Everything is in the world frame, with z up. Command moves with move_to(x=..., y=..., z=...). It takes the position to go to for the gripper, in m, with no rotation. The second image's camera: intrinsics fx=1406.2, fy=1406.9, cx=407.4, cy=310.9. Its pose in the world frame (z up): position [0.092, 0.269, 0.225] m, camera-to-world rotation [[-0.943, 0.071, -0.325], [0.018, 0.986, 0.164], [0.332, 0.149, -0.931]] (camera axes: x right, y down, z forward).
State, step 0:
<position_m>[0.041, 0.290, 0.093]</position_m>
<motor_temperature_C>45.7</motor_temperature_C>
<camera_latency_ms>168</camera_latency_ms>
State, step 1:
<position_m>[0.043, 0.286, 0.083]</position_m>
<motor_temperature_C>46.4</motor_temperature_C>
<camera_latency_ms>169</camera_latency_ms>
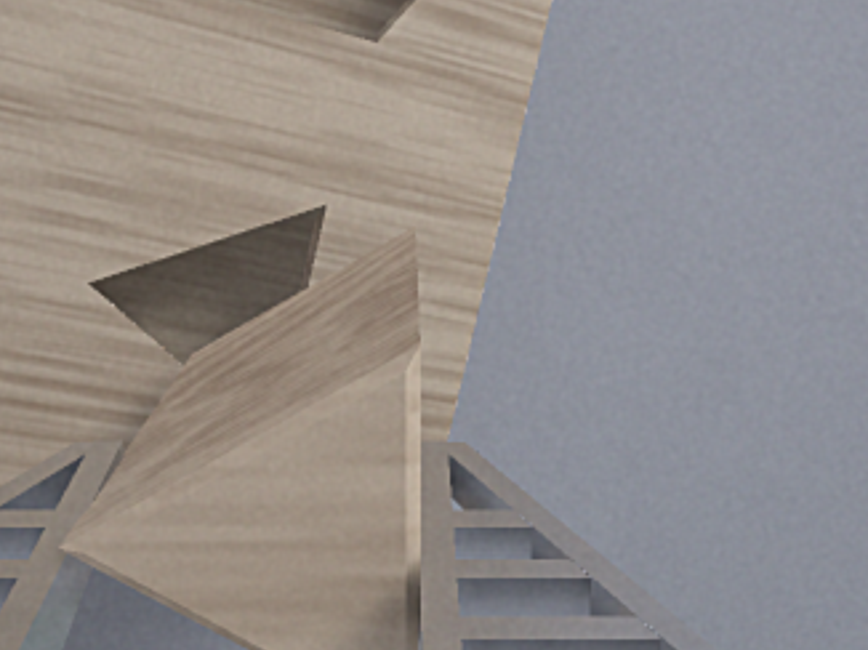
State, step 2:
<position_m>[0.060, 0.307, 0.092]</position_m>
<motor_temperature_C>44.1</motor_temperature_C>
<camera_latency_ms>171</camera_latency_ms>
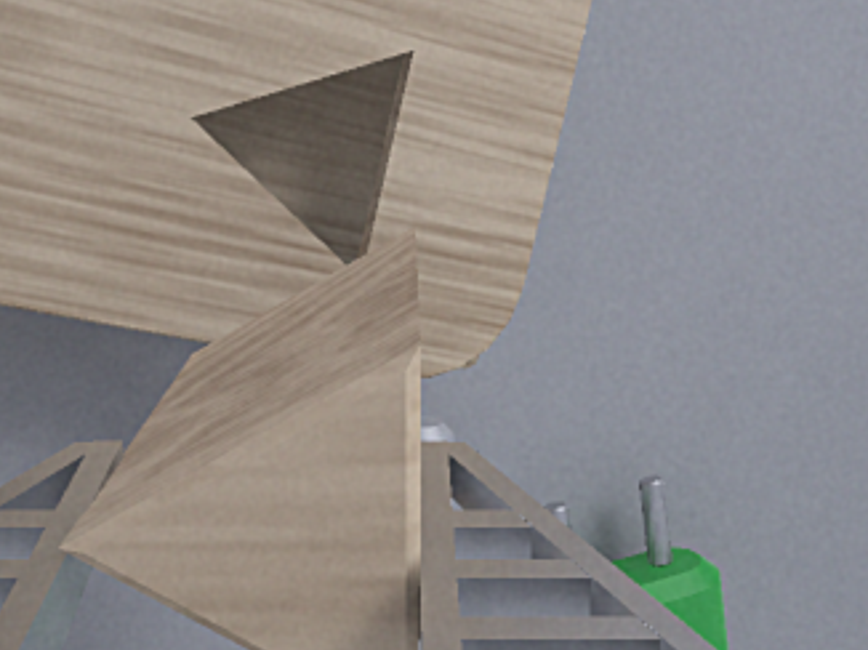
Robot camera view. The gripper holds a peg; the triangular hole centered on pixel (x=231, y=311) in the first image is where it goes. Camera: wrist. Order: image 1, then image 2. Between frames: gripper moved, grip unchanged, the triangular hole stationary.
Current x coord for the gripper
0.060 m
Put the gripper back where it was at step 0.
move_to(x=0.041, y=0.290, z=0.093)
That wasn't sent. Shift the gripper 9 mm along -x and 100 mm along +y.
move_to(x=0.051, y=0.407, z=0.092)
